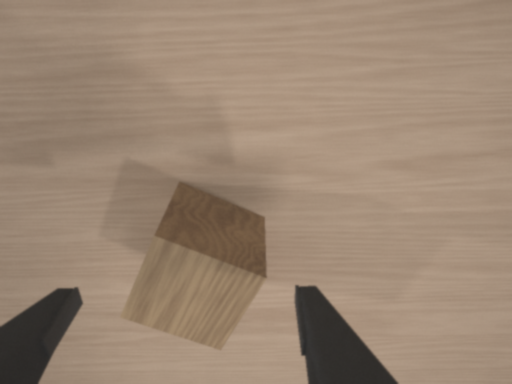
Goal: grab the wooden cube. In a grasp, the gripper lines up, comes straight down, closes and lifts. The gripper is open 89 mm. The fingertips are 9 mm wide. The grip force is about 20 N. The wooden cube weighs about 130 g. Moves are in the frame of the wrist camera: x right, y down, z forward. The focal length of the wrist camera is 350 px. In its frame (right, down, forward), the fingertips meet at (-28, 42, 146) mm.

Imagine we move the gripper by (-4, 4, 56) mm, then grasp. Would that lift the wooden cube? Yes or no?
Yes

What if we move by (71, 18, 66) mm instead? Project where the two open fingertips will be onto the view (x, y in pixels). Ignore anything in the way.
(253, 291) and (401, 290)

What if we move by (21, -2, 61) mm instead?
(167, 260) and (318, 259)

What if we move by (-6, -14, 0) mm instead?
(65, 261) and (279, 259)

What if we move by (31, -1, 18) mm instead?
(167, 281) and (358, 279)

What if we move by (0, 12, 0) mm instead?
(81, 324) and (294, 322)

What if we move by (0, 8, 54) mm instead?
(128, 281) and (284, 280)

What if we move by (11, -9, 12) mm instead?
(119, 267) and (316, 265)
